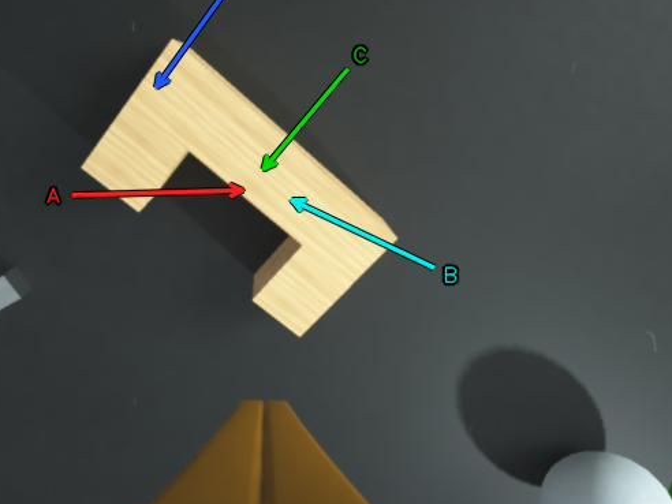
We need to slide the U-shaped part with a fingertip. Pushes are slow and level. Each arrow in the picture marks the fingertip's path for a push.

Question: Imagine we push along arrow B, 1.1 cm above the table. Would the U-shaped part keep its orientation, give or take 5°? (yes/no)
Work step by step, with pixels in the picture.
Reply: The push goes from (433, 267) to (292, 200).
In the picture, it goes mostly left.
The center of mass is at (252, 185).
The push's line passes through the center of mass.
Pushing left, through the center of mass, slides it with almost no turn.
Answer: yes
